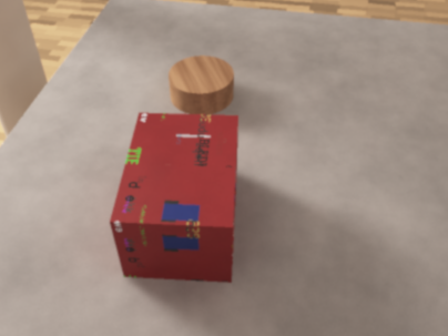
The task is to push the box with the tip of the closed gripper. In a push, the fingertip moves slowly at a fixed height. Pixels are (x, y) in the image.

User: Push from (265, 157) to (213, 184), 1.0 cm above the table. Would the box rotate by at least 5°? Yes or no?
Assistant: Yes
